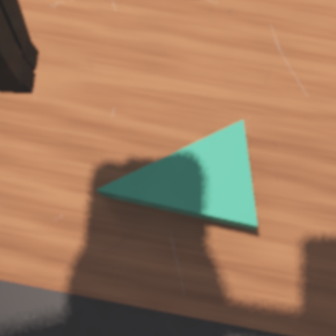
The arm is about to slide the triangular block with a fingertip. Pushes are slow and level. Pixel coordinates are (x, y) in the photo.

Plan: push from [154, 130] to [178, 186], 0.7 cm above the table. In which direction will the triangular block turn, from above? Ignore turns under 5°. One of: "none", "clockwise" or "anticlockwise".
anticlockwise
